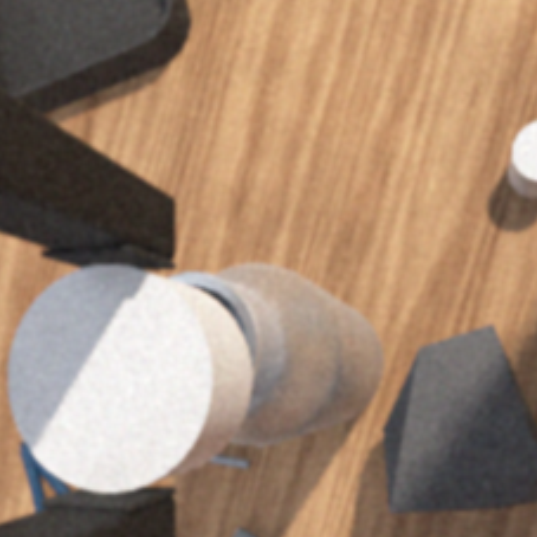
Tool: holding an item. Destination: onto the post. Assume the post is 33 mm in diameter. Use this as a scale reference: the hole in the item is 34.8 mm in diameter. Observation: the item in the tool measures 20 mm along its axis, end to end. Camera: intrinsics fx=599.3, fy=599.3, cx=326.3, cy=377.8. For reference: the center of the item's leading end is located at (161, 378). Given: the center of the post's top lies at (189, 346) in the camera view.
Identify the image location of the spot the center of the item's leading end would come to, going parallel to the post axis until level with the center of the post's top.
(186, 378)
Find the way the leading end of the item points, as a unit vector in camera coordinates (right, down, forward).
[0.22, 0.00, 0.98]
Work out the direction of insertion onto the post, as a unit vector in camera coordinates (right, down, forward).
[0.23, 0.01, 0.97]
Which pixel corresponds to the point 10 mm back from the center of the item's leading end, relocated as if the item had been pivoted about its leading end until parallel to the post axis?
(135, 377)
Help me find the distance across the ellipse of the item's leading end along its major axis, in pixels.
191 px
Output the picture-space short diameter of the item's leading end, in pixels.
174 px
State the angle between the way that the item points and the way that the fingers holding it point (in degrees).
0°
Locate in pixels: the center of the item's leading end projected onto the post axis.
(164, 343)
